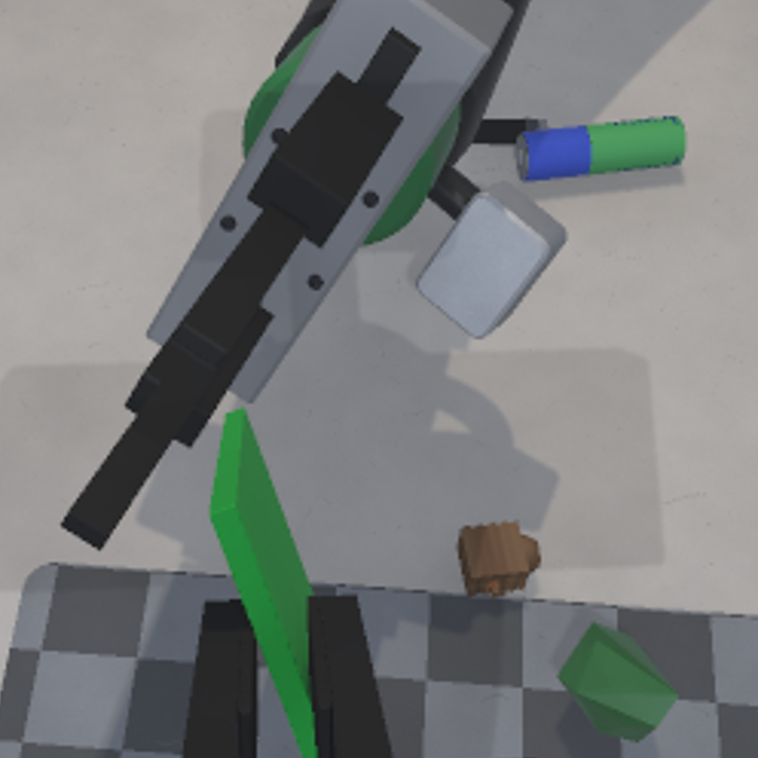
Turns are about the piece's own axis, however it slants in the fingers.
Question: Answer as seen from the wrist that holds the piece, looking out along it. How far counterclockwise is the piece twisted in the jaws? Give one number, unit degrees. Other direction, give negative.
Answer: +17.7
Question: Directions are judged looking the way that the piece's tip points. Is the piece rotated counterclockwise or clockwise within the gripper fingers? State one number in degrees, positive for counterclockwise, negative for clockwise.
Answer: +17.7
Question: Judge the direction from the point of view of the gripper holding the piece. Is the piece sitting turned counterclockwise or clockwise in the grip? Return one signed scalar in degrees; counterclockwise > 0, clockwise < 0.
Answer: +17.7
